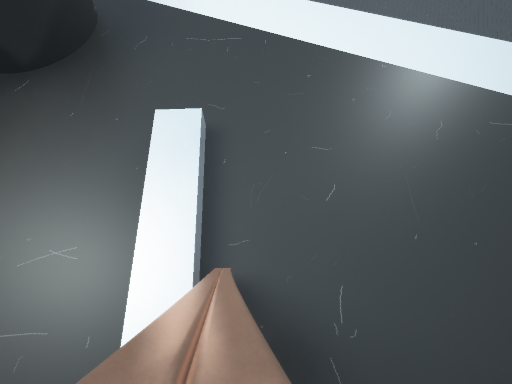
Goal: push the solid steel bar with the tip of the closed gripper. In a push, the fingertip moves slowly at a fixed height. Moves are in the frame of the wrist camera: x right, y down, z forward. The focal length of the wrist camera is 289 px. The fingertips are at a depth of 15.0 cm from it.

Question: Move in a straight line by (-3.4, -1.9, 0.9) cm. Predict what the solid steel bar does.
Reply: It slides, and turns clockwise by about 20° (seen from above).
